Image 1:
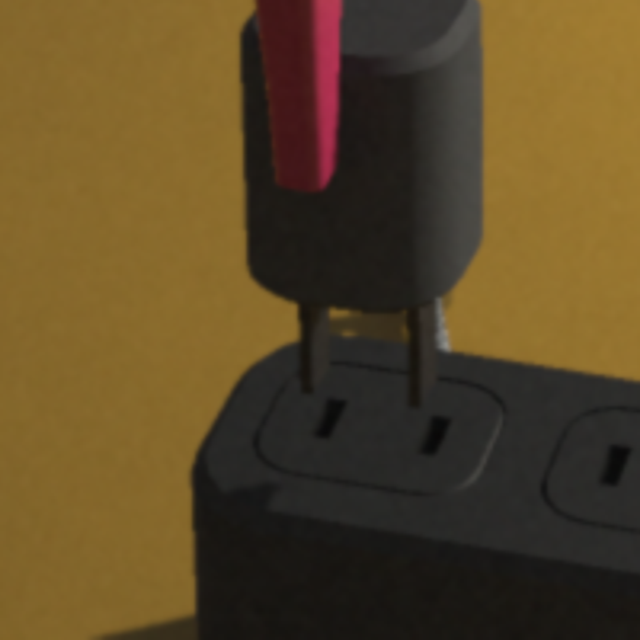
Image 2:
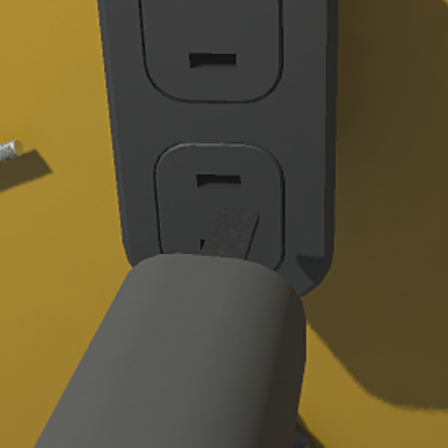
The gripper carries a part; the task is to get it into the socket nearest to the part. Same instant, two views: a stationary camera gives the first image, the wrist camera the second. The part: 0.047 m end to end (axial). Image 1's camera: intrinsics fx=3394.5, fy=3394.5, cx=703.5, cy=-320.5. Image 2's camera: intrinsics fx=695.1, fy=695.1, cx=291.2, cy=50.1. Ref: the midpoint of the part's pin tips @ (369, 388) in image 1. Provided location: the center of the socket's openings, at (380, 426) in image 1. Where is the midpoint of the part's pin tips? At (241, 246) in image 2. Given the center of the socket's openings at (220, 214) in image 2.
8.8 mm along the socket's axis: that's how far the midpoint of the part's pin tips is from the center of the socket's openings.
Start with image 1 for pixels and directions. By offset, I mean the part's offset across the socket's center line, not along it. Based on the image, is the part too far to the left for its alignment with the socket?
Yes
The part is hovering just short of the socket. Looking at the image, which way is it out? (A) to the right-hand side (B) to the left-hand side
B
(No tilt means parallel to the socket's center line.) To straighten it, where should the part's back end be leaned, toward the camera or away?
It should be leaned toward the camera.
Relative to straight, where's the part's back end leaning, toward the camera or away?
It's leaning away from the camera.
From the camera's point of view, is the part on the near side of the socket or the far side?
The near side.
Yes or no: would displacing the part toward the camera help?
No
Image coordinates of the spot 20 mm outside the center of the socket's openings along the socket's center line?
(379, 282)
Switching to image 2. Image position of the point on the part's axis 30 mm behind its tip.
(187, 406)
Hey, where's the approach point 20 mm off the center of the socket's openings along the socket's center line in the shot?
(197, 293)
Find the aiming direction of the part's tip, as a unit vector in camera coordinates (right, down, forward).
[0.14, -0.37, 0.92]
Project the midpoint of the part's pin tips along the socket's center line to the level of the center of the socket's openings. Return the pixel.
(248, 214)
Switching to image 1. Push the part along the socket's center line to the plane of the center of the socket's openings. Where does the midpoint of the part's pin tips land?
(369, 452)
